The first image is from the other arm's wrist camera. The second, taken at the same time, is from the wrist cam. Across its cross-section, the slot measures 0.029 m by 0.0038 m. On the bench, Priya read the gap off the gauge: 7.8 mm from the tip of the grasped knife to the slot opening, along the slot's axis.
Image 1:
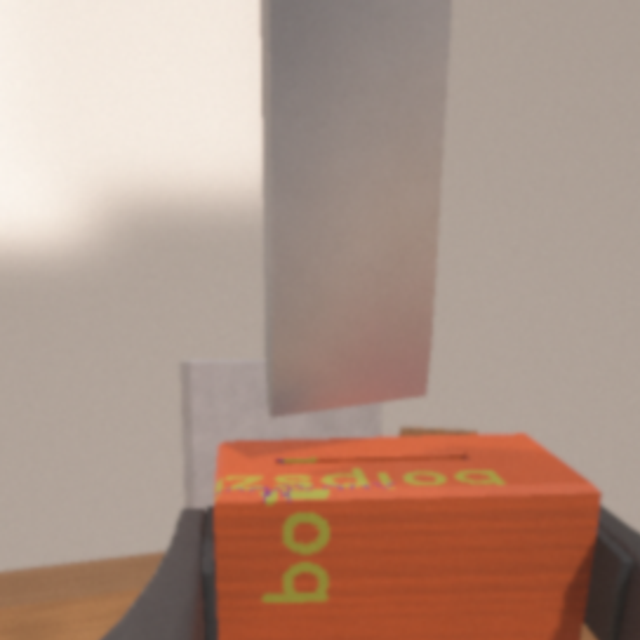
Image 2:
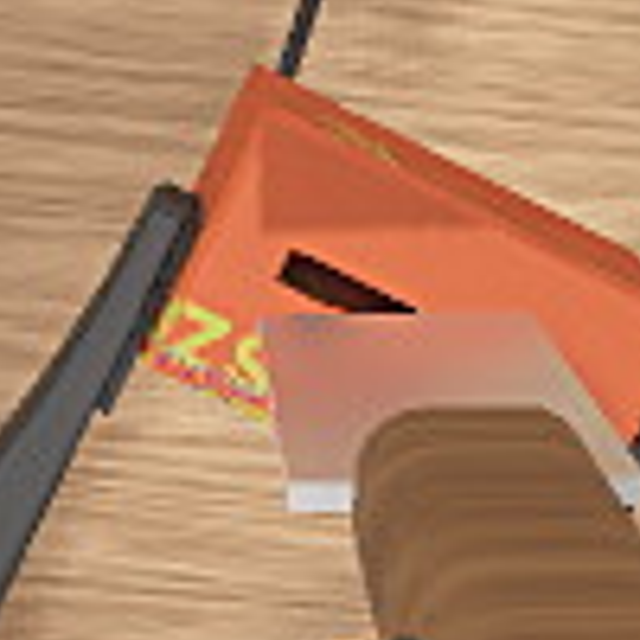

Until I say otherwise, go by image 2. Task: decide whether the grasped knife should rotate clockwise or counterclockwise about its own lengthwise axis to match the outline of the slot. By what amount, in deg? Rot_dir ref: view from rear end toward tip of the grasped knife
Clockwise, 27 degrees

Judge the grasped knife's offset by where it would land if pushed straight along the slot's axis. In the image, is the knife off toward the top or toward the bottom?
Top

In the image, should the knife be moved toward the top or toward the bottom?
Bottom
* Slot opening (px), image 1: (371, 458)
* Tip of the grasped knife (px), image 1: (350, 405)
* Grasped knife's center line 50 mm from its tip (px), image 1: (360, 9)
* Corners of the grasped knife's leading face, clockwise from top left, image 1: (268, 416), (421, 394), (426, 396), (272, 417)
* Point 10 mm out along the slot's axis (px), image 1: (373, 391)
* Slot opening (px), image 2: (405, 323)
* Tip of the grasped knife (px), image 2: (390, 318)
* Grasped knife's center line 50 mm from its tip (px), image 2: (445, 446)
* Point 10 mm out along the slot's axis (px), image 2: (415, 344)
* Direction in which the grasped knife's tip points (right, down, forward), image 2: [0.01, -0.37, 0.93]
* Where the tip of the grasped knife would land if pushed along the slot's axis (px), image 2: (383, 302)
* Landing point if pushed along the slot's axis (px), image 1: (349, 456)

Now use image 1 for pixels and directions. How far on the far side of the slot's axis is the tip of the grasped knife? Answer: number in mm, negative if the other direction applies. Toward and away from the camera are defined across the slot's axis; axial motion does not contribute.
0.5

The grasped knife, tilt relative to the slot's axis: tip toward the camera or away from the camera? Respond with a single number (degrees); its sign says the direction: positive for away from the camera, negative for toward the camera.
0
